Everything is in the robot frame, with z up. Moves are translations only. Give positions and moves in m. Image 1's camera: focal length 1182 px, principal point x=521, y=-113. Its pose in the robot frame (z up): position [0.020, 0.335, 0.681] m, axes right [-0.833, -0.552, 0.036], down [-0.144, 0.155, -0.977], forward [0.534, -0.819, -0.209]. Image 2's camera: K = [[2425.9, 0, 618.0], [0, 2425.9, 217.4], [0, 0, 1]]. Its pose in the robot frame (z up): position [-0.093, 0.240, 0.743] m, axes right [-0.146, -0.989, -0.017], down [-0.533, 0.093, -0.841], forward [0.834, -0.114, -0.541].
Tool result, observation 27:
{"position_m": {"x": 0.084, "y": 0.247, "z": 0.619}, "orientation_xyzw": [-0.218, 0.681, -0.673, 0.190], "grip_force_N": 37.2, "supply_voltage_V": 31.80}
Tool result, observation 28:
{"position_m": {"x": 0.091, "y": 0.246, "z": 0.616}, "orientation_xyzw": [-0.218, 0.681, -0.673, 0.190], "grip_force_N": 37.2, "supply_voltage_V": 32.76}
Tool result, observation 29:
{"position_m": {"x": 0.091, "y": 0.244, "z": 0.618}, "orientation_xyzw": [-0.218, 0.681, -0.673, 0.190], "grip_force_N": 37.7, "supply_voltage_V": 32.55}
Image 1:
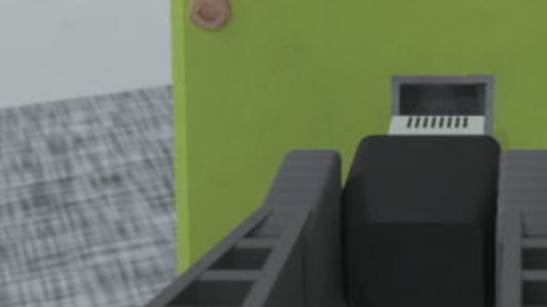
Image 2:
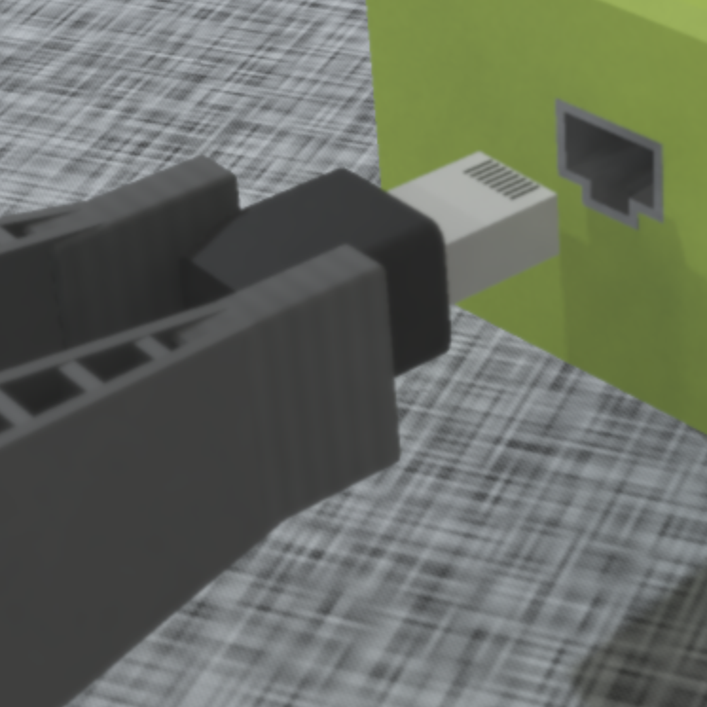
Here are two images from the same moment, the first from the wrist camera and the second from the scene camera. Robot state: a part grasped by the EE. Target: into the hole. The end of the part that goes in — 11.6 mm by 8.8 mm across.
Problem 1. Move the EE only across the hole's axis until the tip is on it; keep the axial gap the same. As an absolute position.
{"x": 0.090, "y": 0.243, "z": 0.618}

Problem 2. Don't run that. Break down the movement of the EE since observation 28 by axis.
{"x": 0.000, "y": -0.002, "z": 0.002}
